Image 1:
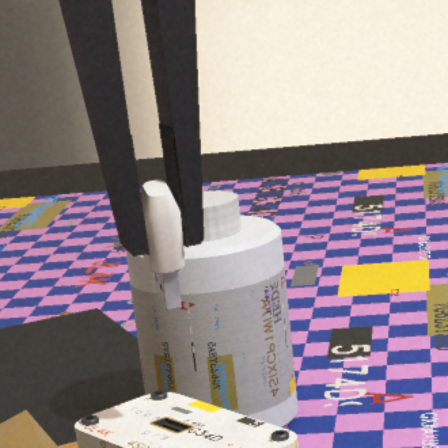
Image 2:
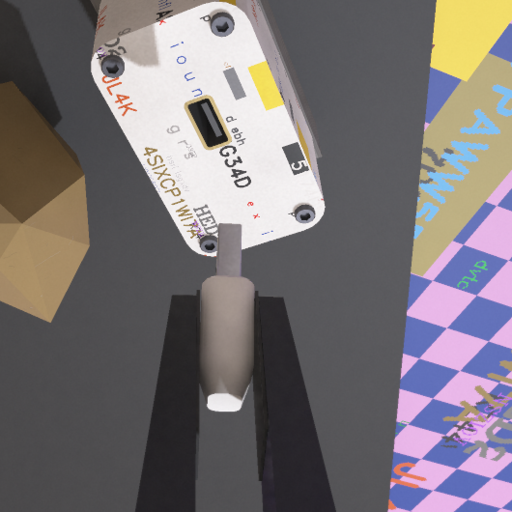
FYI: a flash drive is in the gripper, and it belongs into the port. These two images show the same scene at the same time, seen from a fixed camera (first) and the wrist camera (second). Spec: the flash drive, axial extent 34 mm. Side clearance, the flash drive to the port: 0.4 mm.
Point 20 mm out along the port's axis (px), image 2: (210, 176)
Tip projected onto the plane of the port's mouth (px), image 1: (184, 424)
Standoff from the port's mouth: 38 mm
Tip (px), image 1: (168, 298)
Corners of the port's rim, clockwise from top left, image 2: (186, 105), (208, 97), (229, 140), (208, 148)
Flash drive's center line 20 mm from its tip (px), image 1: (161, 235)
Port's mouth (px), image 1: (171, 425)
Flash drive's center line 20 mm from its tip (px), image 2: (226, 330)
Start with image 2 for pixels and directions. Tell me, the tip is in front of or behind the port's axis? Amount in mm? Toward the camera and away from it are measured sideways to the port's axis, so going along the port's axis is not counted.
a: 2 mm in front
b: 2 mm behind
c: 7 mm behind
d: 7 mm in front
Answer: b
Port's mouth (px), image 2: (208, 123)
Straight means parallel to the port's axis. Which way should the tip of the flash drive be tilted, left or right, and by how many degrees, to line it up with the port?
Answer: Left, 4 degrees
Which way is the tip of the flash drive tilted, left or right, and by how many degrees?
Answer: Right, 4 degrees
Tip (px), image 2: (228, 239)
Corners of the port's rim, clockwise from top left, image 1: (151, 423), (165, 417), (192, 427), (177, 432)
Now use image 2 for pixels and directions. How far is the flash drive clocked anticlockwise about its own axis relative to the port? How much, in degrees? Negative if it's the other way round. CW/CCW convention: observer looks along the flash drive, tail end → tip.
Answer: -24
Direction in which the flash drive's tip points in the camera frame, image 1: [0.06, 0.78, 0.62]
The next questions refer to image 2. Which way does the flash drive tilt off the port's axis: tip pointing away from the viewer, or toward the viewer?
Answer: Toward
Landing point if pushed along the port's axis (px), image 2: (222, 129)
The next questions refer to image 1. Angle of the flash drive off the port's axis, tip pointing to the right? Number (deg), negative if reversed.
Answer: -1
